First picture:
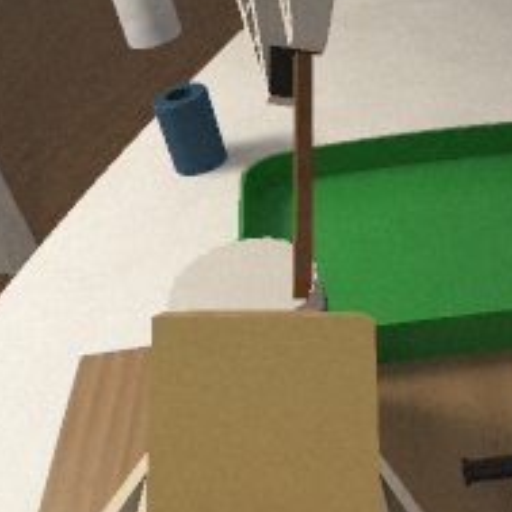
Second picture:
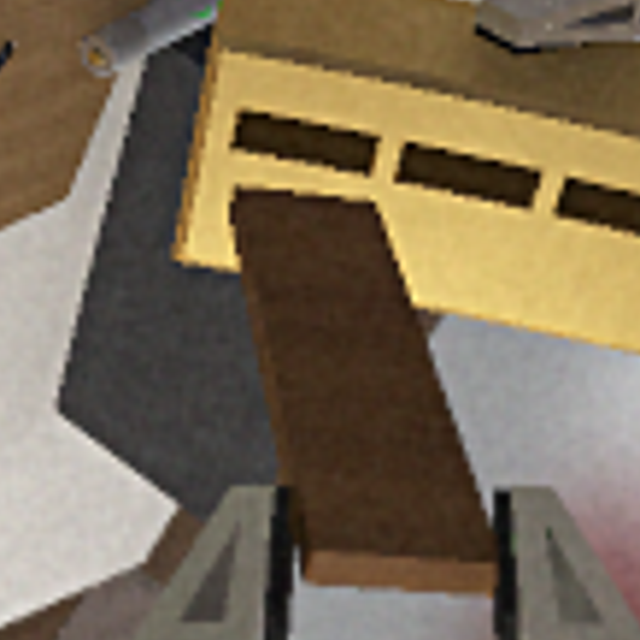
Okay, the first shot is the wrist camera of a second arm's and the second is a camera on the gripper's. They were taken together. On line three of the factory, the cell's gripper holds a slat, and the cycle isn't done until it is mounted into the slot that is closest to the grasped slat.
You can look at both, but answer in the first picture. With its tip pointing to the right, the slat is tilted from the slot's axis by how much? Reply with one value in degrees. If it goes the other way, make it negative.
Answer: -1
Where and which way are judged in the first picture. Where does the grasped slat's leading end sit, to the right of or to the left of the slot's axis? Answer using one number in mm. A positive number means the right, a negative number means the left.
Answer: 4
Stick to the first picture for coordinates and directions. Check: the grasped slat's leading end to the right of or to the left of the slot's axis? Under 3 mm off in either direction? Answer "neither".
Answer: Right
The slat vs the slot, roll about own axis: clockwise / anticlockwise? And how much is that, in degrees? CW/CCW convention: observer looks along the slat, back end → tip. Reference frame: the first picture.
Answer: 0 degrees
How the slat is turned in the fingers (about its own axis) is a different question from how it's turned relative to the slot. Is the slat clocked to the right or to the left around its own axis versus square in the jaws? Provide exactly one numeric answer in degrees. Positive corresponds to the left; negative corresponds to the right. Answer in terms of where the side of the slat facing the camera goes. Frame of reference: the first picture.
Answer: 13
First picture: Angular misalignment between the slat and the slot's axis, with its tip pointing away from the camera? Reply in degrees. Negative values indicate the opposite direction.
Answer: 10
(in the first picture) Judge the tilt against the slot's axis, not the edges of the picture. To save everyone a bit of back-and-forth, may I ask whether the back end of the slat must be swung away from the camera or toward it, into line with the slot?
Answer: Away
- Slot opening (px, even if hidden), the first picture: (284, 405)
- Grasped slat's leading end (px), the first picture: (302, 291)
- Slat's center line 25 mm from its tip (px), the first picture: (302, 192)
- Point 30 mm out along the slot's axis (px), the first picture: (283, 283)
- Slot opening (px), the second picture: (305, 142)
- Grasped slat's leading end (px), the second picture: (302, 206)
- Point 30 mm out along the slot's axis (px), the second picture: (294, 247)
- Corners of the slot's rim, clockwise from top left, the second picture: (239, 109), (379, 136), (369, 174), (231, 148)
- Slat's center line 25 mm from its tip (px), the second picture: (333, 316)
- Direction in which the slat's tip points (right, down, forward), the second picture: [-0.14, -0.69, 0.71]
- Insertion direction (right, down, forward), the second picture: [0.03, -0.68, 0.73]
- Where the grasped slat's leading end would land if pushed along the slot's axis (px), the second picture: (311, 112)
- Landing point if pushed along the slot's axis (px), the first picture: (303, 405)
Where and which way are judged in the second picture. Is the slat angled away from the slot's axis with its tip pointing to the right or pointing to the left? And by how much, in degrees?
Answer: 10 degrees left
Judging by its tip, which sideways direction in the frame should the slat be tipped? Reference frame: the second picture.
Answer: Right
